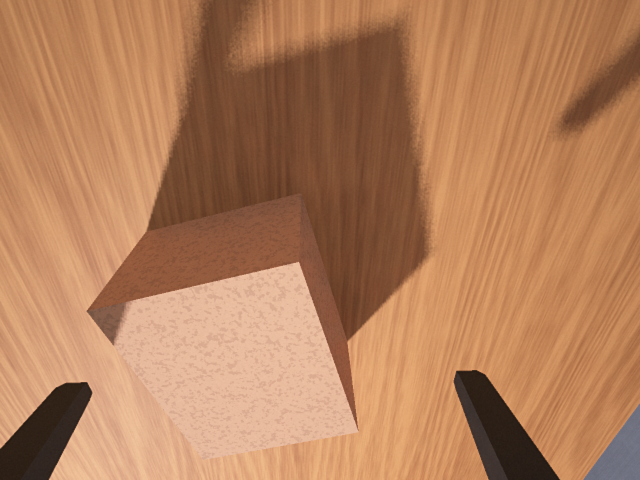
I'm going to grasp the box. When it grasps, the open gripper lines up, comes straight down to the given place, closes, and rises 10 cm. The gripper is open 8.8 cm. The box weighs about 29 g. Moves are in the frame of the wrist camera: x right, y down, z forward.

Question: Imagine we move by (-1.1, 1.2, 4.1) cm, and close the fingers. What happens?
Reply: It's held firmly, and lifts cleanly.

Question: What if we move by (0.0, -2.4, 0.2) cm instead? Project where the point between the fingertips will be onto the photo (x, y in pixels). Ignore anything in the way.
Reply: (275, 281)
